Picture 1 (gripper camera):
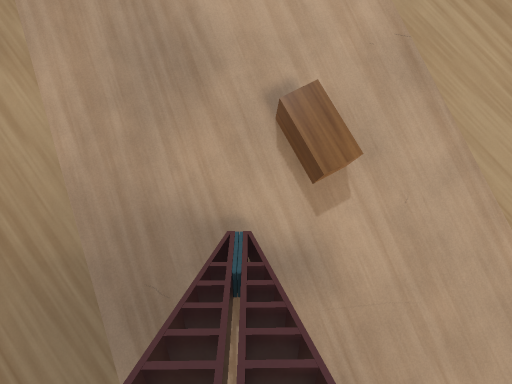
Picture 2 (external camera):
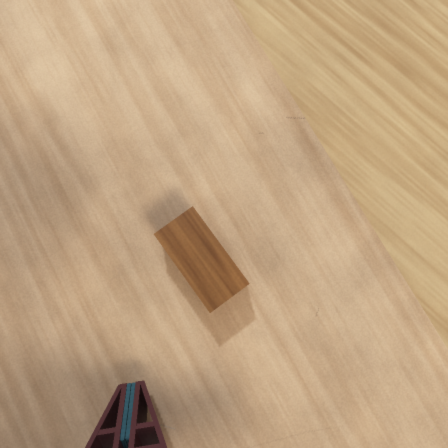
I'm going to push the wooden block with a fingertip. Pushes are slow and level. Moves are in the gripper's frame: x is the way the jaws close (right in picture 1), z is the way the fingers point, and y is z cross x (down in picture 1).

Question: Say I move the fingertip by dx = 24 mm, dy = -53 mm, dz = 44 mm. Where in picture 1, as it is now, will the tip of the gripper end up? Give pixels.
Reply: (285, 108)

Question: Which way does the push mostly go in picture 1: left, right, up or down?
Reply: up

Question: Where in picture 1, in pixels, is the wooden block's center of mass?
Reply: (315, 134)

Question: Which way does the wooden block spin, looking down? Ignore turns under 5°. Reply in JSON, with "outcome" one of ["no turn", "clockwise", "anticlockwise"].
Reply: {"outcome": "clockwise"}
